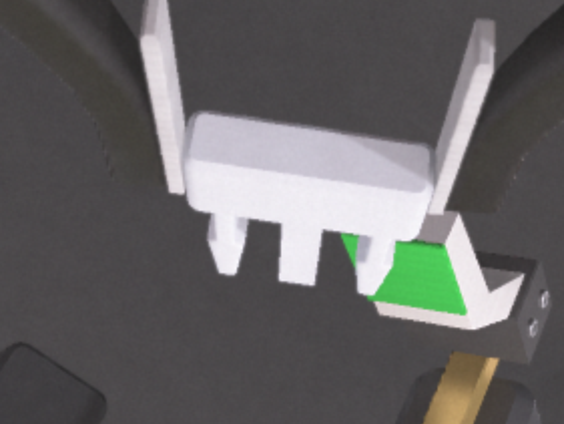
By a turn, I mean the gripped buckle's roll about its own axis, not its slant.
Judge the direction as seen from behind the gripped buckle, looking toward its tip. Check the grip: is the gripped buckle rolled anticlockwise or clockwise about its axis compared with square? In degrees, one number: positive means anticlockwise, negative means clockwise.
-4

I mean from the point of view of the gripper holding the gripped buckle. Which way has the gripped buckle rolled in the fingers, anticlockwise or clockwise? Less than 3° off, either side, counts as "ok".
Clockwise

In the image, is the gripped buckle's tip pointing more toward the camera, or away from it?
Away

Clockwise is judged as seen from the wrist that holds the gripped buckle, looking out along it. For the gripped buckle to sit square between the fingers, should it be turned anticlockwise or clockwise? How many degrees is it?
4° anticlockwise
